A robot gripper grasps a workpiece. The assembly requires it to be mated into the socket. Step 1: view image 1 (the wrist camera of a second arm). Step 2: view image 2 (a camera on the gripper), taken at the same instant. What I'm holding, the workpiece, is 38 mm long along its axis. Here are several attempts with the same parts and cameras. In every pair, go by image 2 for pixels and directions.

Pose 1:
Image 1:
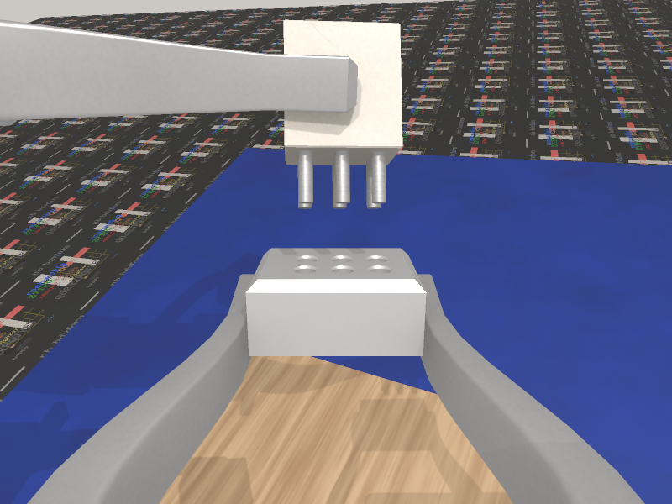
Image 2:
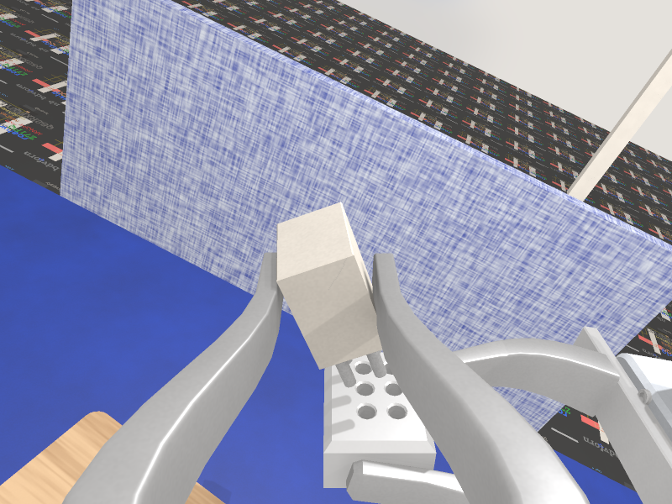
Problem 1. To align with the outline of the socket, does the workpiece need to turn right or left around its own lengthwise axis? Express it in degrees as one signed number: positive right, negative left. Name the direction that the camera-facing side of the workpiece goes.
-5

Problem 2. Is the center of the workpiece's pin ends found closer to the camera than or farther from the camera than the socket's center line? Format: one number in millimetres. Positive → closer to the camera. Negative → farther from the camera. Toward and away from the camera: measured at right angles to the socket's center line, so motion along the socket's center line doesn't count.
0.9
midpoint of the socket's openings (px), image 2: (379, 388)
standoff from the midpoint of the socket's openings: 12.1 mm

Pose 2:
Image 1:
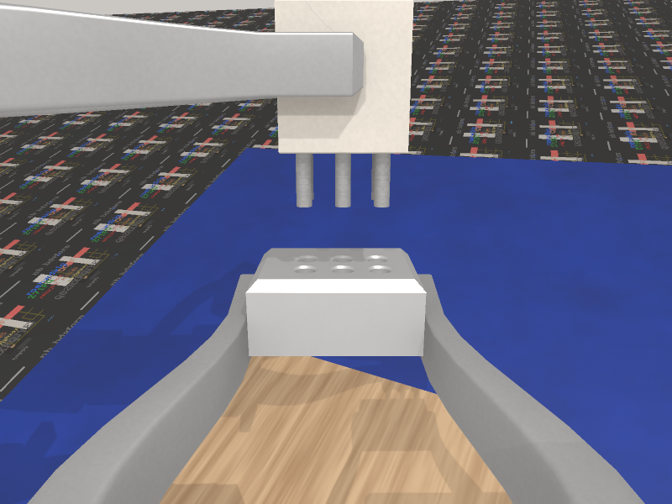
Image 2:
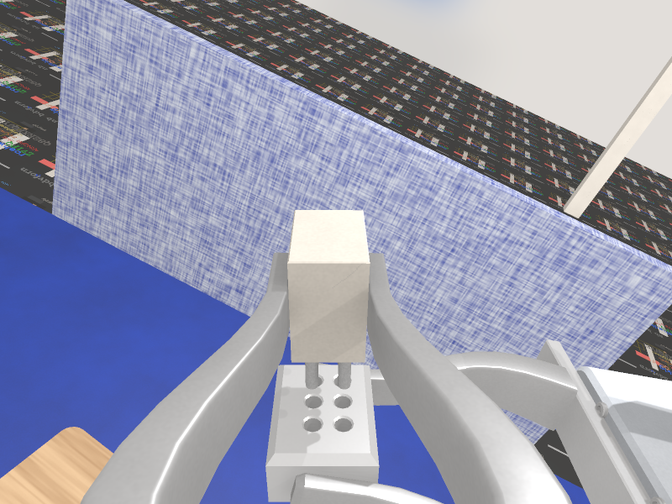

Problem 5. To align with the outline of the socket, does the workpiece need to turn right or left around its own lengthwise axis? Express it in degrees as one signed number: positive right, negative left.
0

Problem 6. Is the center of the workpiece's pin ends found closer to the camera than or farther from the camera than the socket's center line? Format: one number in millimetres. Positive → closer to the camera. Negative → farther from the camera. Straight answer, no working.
0.0
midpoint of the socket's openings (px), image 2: (328, 400)
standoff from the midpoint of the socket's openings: 13.8 mm

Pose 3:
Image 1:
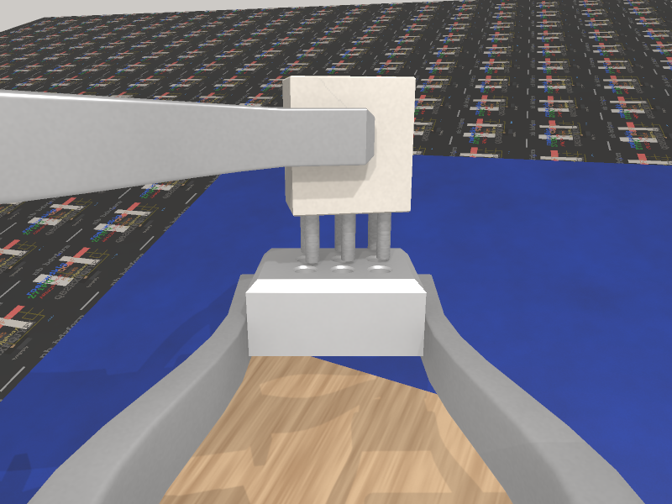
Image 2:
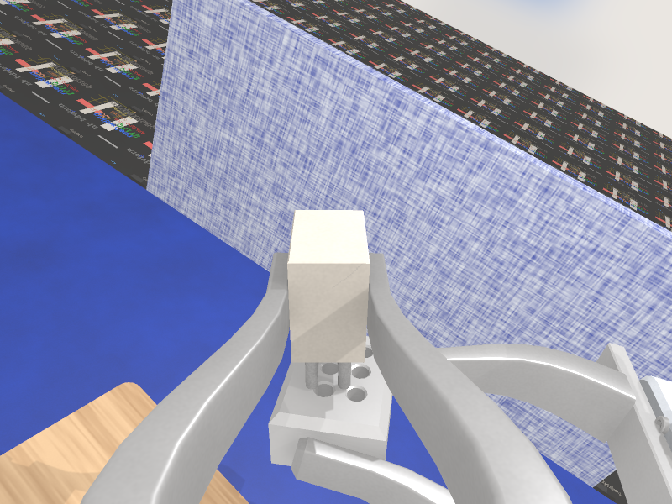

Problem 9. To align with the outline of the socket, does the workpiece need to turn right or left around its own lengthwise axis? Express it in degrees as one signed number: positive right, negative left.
-10

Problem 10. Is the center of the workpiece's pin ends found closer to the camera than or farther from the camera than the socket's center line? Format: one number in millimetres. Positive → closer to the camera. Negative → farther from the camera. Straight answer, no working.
-1.3
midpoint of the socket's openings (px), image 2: (345, 369)
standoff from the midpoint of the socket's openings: 0.9 mm

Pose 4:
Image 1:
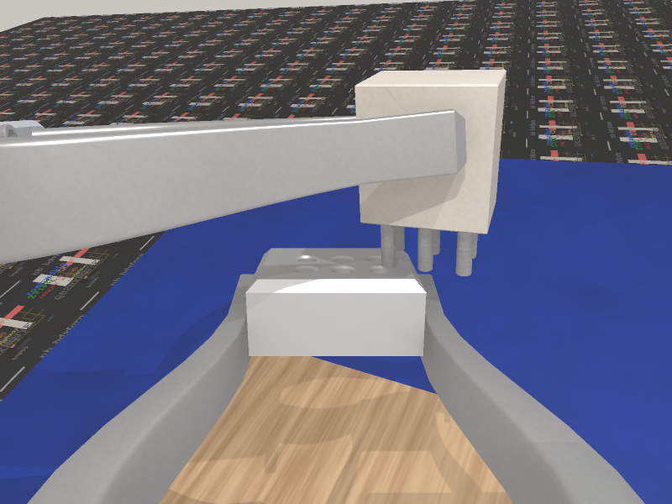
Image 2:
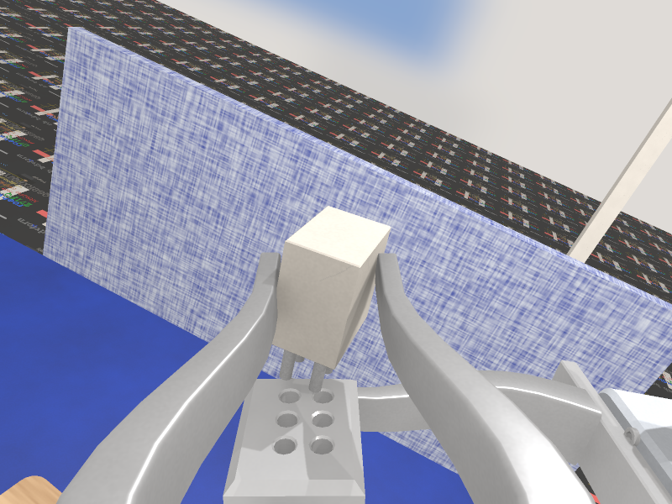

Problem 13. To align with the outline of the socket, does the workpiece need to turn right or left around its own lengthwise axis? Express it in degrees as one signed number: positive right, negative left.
21

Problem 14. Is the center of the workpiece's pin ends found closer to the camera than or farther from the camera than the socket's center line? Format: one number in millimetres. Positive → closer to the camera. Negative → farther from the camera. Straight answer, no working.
-18.8
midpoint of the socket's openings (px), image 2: (304, 418)
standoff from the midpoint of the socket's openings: 1.3 mm

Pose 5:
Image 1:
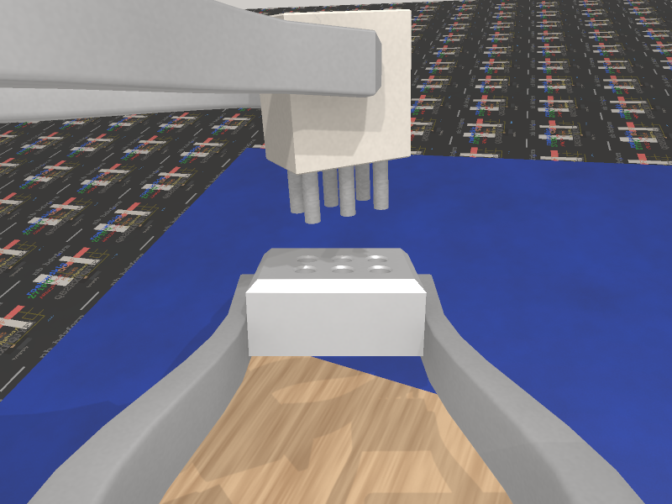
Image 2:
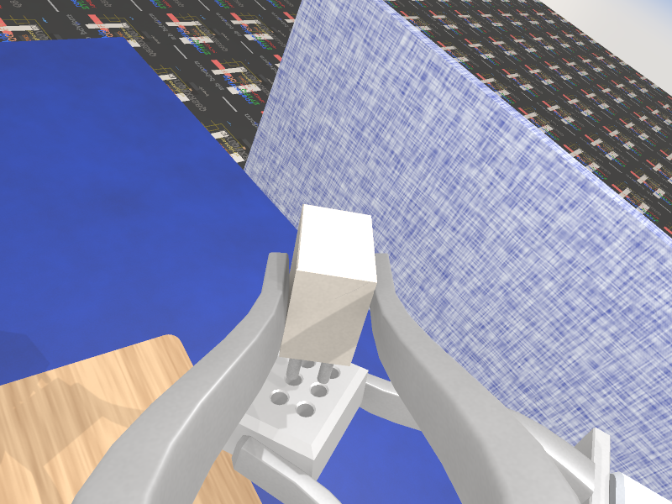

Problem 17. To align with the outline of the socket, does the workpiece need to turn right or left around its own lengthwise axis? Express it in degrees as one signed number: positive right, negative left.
-26

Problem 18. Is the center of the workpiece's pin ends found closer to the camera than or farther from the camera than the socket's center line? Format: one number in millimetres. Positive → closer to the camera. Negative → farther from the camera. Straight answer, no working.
0.6
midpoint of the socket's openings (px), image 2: (306, 384)
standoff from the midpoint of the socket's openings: 12.3 mm
